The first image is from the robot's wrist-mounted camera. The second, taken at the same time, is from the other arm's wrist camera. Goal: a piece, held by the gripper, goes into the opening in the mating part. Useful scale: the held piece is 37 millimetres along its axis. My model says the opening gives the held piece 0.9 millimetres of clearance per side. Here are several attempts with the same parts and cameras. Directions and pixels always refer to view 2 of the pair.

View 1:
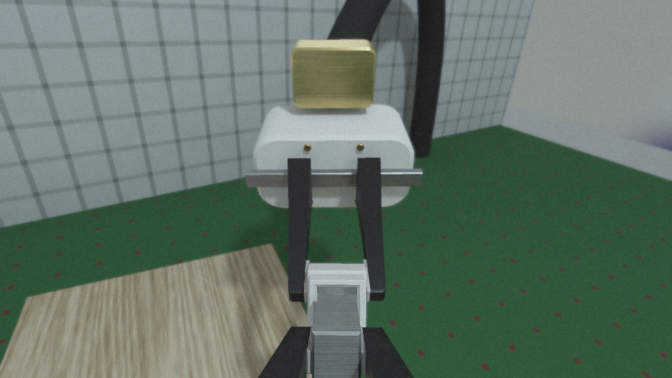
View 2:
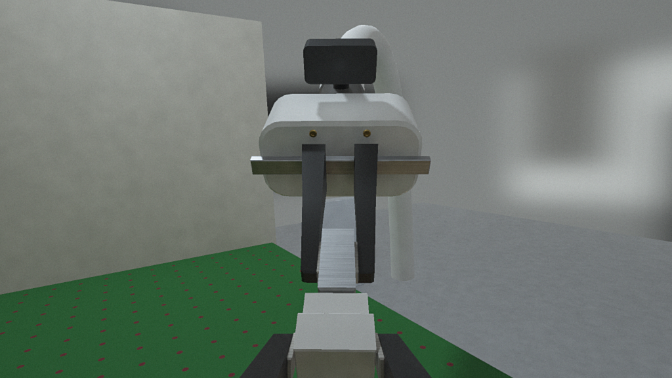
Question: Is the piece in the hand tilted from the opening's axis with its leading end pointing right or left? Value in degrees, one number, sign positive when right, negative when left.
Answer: 0
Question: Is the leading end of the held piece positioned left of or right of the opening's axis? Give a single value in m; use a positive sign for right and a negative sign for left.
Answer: 0.0000
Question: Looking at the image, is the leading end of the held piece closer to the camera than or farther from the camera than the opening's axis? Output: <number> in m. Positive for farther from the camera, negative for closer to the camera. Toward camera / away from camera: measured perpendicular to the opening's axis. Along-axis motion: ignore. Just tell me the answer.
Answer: 0.0000
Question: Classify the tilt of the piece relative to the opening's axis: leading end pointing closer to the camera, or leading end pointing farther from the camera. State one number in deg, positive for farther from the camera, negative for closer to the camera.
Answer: 0
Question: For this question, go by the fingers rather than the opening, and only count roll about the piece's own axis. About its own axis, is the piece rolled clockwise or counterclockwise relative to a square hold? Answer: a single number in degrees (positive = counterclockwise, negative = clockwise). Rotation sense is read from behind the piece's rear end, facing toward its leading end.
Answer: 0
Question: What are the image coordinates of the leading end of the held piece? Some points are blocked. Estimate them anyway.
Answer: x=336, y=301
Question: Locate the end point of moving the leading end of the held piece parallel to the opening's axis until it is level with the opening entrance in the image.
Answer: x=336, y=312

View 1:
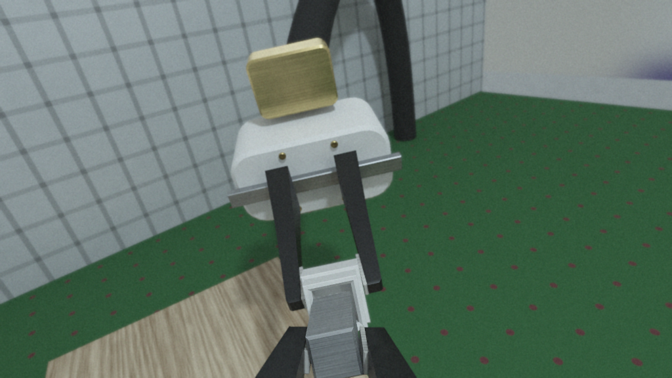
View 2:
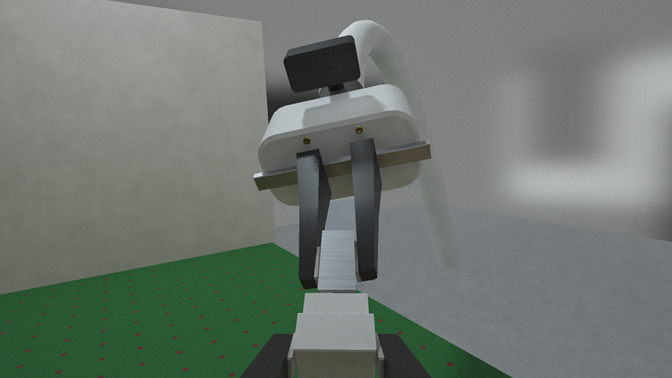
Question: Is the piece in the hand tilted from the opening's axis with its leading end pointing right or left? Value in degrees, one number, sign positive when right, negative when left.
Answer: 0
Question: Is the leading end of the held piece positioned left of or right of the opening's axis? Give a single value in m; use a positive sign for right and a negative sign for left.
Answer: 0.0000
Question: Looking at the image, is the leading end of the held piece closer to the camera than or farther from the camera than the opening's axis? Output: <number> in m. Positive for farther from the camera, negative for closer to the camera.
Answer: 0.0003
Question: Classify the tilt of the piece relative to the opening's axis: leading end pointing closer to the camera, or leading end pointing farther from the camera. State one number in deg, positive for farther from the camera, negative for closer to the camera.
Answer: 0
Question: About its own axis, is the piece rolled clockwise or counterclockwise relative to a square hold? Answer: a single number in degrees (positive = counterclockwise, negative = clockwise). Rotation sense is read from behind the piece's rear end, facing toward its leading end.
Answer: 12
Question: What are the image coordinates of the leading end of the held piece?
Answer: x=336, y=304
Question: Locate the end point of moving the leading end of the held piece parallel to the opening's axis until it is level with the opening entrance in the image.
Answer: x=336, y=312
